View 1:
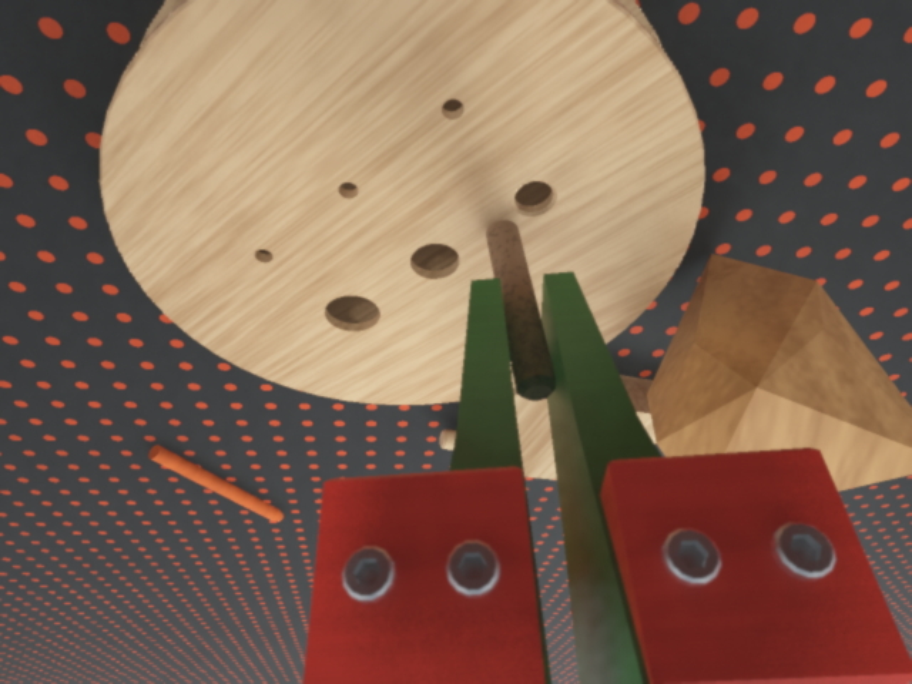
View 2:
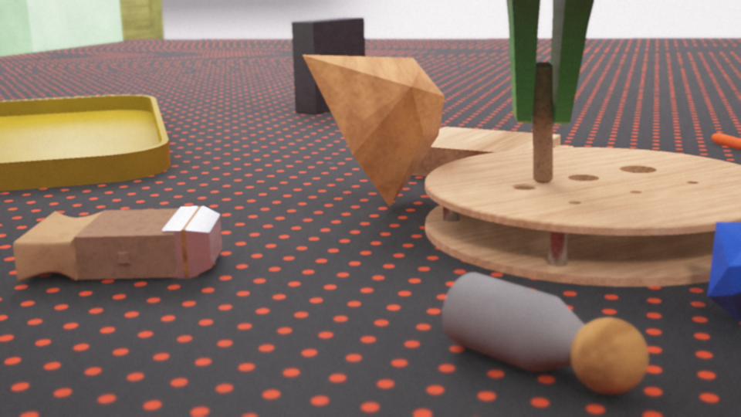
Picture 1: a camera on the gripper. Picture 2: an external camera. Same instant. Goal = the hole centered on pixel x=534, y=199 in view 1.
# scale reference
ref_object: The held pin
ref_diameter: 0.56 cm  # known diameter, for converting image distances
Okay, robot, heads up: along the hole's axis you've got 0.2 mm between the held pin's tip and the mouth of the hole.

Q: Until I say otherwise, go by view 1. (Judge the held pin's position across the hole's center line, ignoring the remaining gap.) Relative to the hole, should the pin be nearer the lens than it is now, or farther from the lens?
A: Nearer

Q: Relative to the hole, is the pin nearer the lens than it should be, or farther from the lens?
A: Farther

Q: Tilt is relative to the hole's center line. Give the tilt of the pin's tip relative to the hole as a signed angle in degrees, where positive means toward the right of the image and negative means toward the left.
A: -2°

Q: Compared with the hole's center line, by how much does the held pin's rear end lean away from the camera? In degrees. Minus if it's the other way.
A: -1

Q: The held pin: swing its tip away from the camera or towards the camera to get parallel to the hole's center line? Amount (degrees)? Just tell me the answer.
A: 1° towards

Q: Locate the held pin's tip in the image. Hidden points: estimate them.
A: (501, 229)

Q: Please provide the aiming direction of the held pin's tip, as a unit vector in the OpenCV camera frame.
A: [-0.08, -0.76, 0.64]

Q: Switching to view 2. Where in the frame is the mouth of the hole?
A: (524, 186)

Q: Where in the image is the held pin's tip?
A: (543, 181)

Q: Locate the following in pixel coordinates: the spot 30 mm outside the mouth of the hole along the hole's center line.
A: (527, 79)

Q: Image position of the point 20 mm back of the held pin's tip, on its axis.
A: (542, 112)

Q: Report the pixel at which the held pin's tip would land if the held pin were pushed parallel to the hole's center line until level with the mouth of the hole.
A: (543, 182)

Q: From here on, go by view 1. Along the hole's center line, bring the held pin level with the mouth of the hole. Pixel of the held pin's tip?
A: (501, 228)

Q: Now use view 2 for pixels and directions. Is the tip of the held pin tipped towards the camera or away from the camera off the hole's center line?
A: Away

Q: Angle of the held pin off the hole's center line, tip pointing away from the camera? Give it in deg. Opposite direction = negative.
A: 2
